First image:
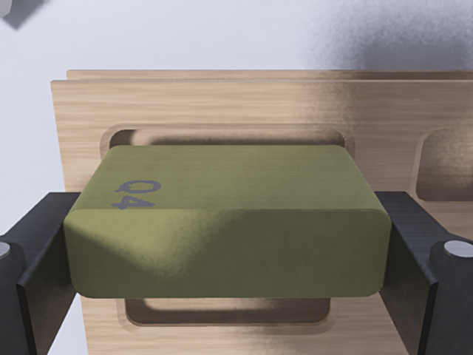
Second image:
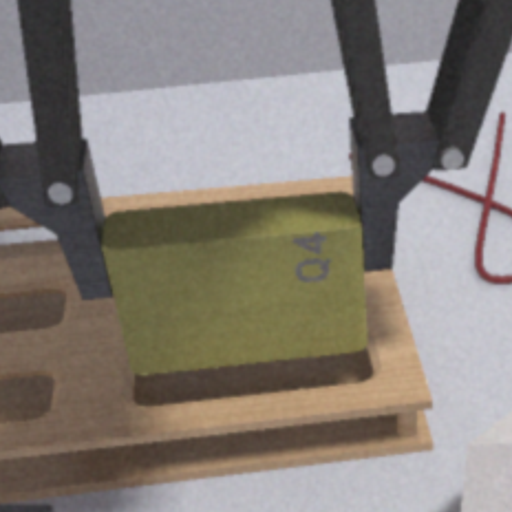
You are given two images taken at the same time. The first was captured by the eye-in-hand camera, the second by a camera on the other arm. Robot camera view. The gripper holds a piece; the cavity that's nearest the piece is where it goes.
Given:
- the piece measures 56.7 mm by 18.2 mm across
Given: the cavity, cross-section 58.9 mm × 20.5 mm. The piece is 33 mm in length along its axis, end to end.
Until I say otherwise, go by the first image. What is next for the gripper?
It's lined up and straight, so guide it straight in.
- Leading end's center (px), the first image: [227, 181]
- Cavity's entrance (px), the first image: [227, 170]
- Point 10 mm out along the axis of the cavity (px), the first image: [227, 186]
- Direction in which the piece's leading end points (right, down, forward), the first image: [-0.01, -0.39, 0.92]
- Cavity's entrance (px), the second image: [252, 366]
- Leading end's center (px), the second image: [249, 342]
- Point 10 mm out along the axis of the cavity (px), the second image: [248, 332]
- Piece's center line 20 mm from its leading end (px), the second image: [239, 271]
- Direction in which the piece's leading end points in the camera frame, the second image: [0.00, 0.76, 0.65]
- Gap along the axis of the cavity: 7.0 mm
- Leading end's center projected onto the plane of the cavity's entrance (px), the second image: [252, 366]
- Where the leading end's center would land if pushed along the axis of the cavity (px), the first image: [227, 170]
